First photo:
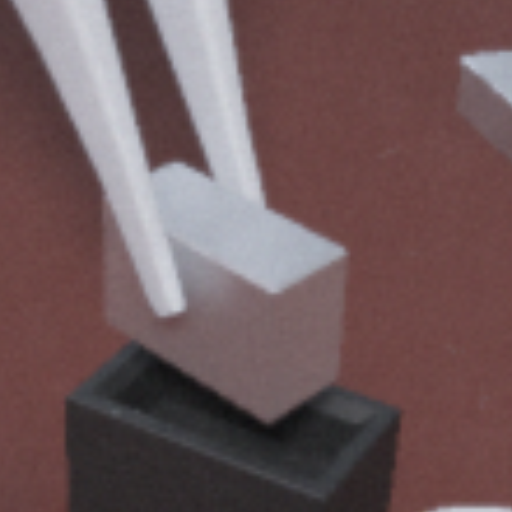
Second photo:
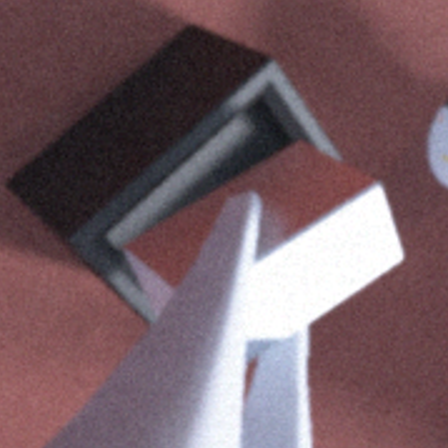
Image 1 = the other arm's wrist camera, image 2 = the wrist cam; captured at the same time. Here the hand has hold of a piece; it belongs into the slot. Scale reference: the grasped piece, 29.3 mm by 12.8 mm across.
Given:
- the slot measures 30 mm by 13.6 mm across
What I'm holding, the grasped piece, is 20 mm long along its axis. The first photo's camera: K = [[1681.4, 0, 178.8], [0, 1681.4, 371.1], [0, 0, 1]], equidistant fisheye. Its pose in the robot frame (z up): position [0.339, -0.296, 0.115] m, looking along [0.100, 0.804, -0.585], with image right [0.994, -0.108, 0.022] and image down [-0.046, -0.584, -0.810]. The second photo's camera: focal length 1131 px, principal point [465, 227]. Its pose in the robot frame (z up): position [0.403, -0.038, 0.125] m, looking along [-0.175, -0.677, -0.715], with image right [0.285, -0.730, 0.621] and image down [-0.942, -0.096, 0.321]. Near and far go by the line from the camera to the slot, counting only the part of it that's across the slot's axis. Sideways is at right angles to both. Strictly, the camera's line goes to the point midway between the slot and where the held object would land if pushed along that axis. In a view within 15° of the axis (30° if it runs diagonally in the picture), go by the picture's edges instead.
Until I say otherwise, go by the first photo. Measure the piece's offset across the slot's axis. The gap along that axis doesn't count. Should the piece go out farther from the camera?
No
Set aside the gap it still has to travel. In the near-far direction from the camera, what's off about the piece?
It's too far from the camera.
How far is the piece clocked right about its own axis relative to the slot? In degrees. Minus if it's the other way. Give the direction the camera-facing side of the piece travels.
-14
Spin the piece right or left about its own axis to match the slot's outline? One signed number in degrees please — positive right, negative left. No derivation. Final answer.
+14
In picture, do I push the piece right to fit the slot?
Yes
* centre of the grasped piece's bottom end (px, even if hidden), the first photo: [219, 352]
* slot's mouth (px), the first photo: [234, 401]
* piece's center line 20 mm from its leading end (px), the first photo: [222, 221]
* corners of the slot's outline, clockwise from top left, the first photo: [109, 390], [164, 340], [359, 413], [311, 468]
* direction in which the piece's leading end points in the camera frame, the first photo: [-0.01, 0.79, 0.61]
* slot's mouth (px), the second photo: [217, 199]
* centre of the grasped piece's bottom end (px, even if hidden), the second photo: [228, 226]
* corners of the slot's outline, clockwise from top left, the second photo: [111, 240], [268, 97], [313, 162], [167, 300]
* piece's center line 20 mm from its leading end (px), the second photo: [304, 279]
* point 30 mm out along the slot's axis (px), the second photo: [327, 271]
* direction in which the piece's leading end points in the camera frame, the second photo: [-0.64, -0.34, 0.69]
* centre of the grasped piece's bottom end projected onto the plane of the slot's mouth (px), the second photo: [206, 211]
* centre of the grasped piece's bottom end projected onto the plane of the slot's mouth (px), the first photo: [217, 395]
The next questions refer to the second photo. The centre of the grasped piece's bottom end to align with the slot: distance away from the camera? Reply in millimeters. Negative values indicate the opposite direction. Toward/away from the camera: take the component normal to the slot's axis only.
+0.5
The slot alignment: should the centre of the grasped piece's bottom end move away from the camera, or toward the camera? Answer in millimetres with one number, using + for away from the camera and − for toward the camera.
+0.5
